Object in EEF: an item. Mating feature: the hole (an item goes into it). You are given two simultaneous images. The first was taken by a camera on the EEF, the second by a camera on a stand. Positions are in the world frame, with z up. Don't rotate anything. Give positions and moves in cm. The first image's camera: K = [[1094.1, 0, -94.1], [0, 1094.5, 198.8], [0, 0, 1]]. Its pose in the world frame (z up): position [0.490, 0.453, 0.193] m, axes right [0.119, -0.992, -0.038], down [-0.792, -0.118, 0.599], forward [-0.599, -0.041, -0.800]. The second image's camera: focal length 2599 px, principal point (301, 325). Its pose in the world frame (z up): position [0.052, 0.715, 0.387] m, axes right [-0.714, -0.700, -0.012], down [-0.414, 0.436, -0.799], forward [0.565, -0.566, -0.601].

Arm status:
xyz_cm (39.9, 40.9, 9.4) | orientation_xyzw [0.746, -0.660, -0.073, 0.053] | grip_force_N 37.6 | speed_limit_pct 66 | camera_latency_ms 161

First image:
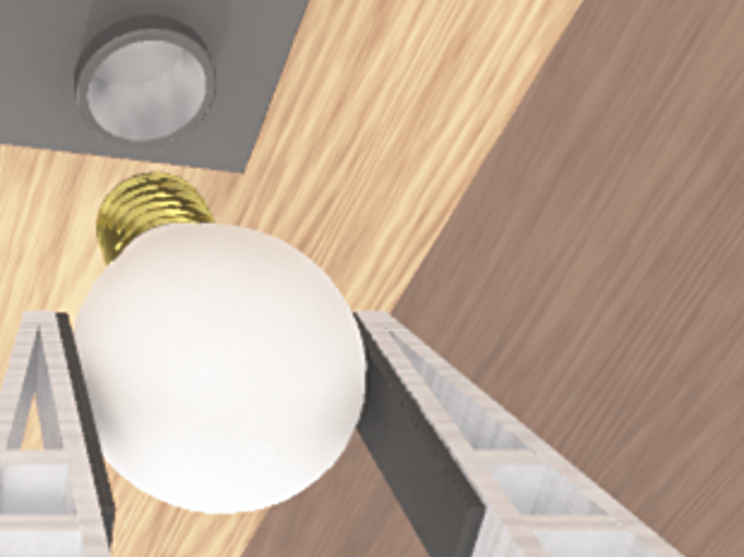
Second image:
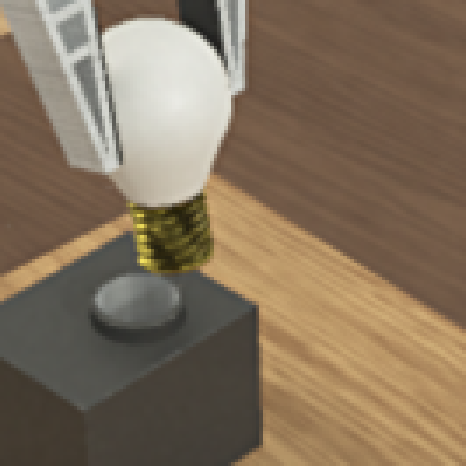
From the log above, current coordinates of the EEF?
(39.9, 40.9, 9.4)
